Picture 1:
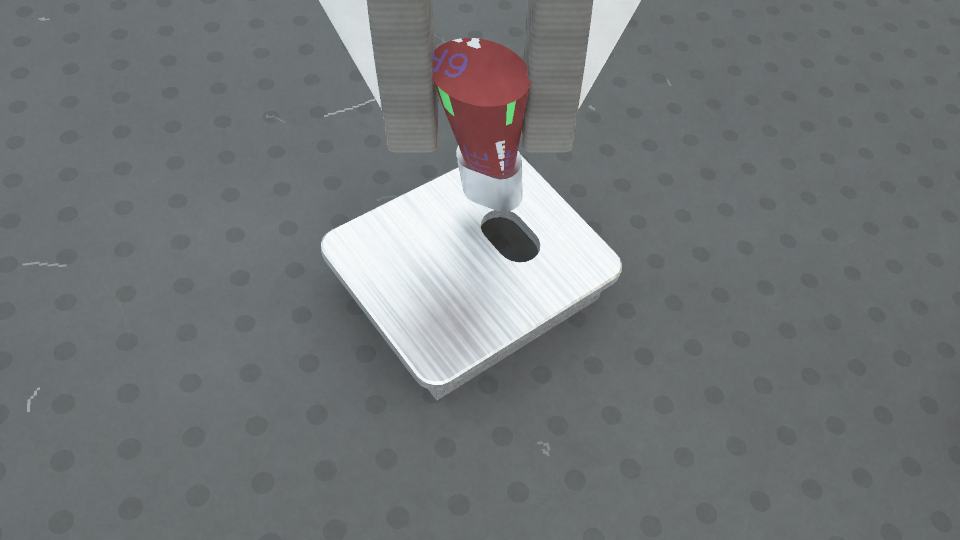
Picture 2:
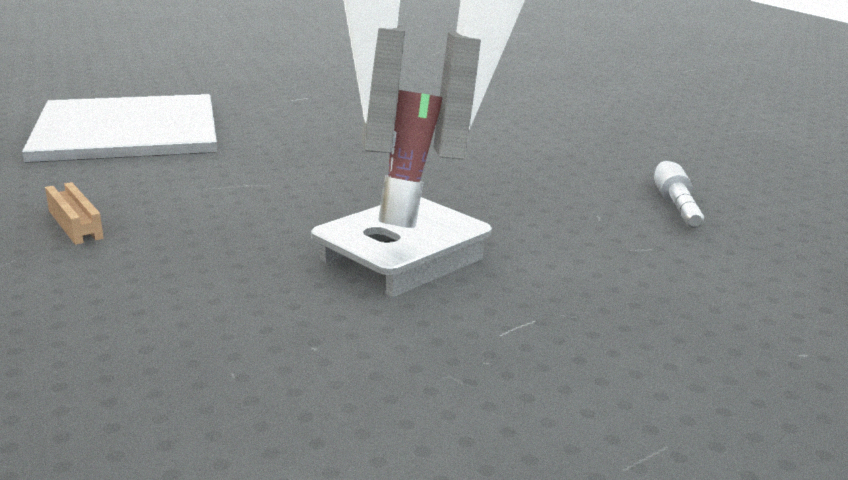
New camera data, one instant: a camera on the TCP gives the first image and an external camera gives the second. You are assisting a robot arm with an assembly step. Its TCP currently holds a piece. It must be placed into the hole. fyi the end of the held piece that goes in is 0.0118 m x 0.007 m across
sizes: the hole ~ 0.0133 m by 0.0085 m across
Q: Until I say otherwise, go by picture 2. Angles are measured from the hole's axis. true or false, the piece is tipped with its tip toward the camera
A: true
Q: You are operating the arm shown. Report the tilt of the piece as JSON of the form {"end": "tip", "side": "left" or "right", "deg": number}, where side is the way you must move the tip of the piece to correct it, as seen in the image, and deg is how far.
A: {"end": "tip", "side": "right", "deg": 8.3}
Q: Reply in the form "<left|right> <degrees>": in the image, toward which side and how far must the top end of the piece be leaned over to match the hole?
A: left 8.3
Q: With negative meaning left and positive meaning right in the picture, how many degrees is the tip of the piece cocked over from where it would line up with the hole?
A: -8.3°
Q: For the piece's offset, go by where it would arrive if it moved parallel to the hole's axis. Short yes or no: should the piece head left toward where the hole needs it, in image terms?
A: Yes
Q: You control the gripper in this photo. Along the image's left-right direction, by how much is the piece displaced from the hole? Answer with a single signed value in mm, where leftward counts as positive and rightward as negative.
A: -4.5 mm
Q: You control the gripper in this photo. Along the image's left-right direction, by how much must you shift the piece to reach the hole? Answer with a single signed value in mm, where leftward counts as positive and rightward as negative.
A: +4.5 mm
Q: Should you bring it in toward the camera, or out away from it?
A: Out away from it
